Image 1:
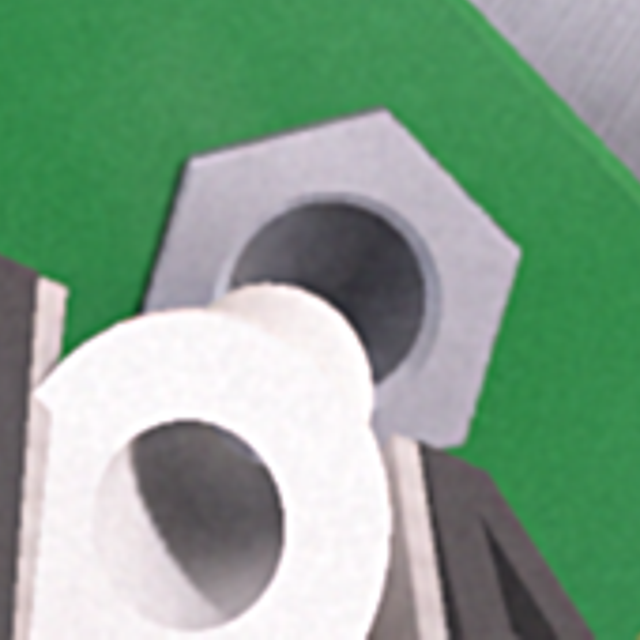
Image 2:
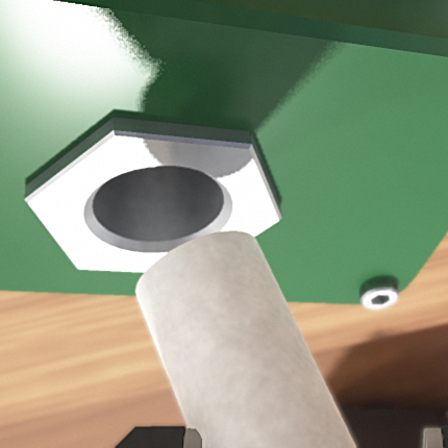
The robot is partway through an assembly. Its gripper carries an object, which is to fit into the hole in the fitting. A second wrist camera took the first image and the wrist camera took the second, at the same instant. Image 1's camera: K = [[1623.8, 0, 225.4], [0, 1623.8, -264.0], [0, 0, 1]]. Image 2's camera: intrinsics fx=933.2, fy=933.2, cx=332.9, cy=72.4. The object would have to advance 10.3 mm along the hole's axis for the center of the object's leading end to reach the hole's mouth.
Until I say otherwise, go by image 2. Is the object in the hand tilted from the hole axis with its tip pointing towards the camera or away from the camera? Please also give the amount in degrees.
towards, 5°

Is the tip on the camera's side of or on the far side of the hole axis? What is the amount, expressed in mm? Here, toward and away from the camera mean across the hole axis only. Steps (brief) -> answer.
Image 2: tip at (198, 269), hole at (159, 212)
Image 1: tip at (269, 390), hole at (328, 306)
Let g be the gap along the axis, d the offset away from image 2's camera, and s the offset to the right in image 2
s ≈ 3.7 mm
In image 2 it looks 5.9 mm out along the axis: 0.81 g + 0.58 d - 0.01 s = 5.9
In image 1 it looks 3.3 mm out along the axis: 0.38 g - 0.55 d - 0.75 s = 3.3
Solving: g = 10.2 mm, d = -4.0 mm
Answer: camera's side, 4.0 mm

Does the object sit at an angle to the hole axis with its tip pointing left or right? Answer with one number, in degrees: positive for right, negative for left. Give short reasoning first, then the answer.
Tip at (198, 269)
10 mm back along its center line: (236, 357)
If it were straight, that would be at (204, 361)
The difference has a component of 32.8 px right
At about 10.73 px/mm, that's 32.8 / 10.73 = 3.1 mm
Its rear end leans asin(3.1 / 10) = 18° that way, so its tip points left
Answer: -18
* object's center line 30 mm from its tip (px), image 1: (201, 502)
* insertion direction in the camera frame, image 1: [-0.08, -0.02, 1.00]
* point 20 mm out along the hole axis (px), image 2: (165, 382)
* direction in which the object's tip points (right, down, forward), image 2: [-0.44, -0.73, 0.53]
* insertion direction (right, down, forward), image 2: [-0.16, -0.72, 0.68]
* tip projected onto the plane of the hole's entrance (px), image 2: (192, 187)
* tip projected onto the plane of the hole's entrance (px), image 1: (253, 328)

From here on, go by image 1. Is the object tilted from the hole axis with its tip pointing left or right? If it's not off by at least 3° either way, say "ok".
right

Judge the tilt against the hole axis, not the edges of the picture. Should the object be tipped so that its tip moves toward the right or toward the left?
Its tip should move toward the left.
